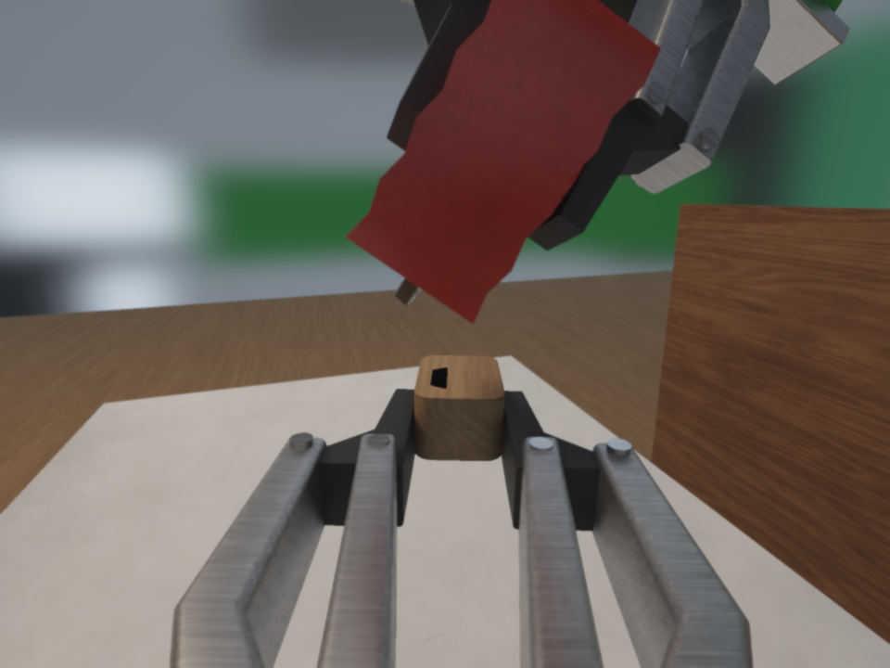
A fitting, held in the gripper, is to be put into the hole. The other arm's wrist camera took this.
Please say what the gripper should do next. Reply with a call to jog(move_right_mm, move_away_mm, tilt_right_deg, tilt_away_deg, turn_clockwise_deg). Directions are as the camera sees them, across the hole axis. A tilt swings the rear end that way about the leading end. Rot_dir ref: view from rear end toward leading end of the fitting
jog(7.7, 14.0, -33, 4, -5)
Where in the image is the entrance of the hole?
(439, 377)
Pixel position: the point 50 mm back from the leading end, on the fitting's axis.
(549, 76)
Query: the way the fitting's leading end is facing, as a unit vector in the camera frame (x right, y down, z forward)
[-0.56, 0.79, 0.25]
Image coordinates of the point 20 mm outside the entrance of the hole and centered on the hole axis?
(439, 300)
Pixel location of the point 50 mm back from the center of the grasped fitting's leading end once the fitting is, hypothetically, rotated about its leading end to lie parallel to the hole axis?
(402, 26)
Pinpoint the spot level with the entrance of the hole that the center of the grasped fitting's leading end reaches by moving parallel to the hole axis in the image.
(407, 400)
